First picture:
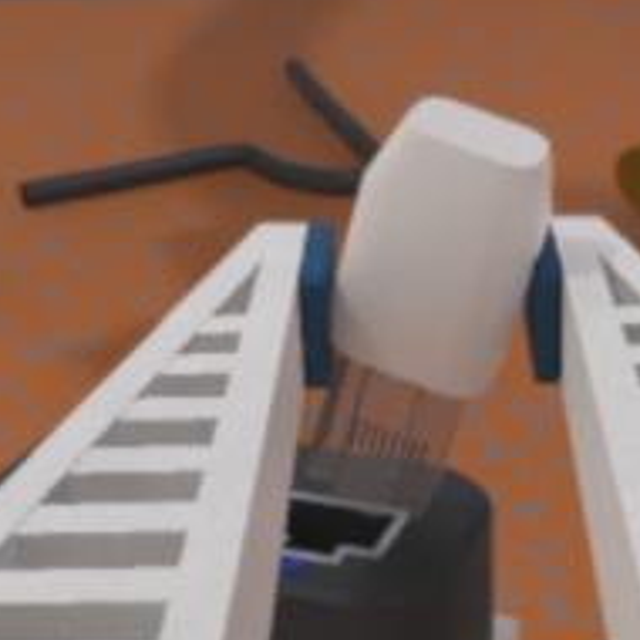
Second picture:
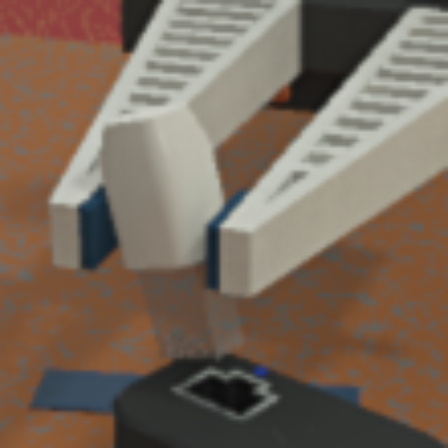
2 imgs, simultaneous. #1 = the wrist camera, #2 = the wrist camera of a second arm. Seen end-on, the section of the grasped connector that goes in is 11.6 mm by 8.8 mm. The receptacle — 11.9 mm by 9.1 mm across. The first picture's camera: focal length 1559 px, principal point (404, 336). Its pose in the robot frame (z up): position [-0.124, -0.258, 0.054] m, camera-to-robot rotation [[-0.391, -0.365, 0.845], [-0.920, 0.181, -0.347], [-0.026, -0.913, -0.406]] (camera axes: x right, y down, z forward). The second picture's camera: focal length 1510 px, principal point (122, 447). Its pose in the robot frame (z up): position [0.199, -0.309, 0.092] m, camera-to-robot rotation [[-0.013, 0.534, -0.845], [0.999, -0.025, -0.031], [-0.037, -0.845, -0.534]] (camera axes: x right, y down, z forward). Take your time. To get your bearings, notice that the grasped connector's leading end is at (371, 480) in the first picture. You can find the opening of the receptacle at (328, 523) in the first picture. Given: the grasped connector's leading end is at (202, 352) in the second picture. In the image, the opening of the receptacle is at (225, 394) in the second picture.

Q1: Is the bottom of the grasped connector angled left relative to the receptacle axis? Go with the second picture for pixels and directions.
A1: No
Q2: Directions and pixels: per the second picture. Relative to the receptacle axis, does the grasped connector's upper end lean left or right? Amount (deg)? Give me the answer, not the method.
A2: Left, 13°
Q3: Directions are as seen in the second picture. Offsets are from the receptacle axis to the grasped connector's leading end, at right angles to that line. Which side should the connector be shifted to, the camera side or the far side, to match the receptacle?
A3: The camera side, 3.1 mm.
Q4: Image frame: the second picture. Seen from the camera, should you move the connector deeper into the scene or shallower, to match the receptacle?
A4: Shallower
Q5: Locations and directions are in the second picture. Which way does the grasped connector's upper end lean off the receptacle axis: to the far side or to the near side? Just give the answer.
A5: Far side
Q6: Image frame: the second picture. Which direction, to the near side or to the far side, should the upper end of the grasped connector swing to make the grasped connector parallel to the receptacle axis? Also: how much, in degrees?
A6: Near side, 12°
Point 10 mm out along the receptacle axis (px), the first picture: (323, 431)
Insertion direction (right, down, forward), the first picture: [0.03, 0.91, 0.41]
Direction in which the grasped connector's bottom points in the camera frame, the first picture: [-0.25, 0.83, 0.50]
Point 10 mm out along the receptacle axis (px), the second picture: (225, 336)
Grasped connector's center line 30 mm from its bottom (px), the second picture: (155, 159)
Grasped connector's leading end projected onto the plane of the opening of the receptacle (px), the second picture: (202, 384)
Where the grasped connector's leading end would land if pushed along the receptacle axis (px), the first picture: (373, 531)
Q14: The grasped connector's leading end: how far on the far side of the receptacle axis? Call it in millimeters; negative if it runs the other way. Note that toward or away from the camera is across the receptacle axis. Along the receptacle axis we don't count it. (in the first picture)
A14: -1.9
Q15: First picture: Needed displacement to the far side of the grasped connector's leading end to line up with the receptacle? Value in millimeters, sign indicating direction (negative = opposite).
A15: +1.9
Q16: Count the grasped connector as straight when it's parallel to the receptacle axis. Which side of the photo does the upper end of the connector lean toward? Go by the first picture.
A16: The right.
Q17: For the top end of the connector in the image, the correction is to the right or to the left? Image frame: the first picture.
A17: left
